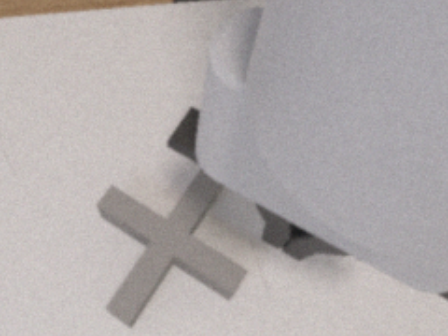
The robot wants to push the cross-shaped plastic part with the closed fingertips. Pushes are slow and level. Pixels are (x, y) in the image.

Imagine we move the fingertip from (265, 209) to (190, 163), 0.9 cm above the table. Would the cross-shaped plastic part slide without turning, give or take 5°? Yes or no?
No
